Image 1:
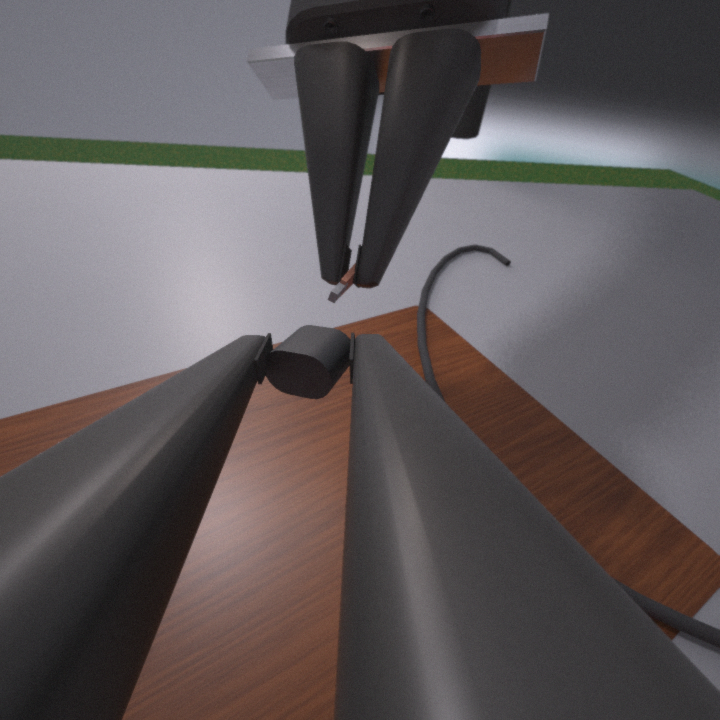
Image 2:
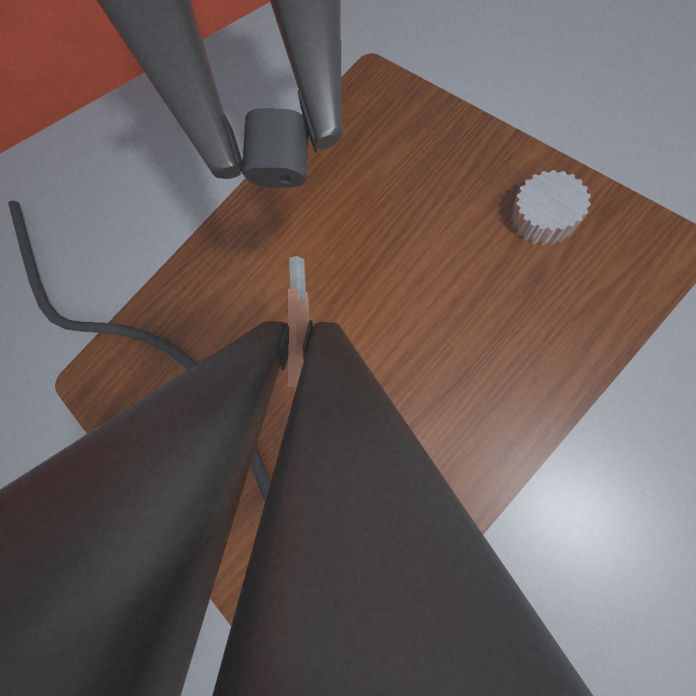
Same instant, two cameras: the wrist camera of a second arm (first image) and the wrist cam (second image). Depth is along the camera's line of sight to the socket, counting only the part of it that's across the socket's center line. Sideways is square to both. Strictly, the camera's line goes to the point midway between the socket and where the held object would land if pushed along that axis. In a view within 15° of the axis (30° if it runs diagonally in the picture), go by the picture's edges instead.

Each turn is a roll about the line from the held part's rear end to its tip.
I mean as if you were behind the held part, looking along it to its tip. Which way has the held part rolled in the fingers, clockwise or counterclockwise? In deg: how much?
25 degrees counterclockwise
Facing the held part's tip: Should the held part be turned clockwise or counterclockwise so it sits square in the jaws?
Counterclockwise
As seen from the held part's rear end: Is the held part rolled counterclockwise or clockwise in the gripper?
Counterclockwise
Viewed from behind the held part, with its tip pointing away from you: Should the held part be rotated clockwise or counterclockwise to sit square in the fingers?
Clockwise
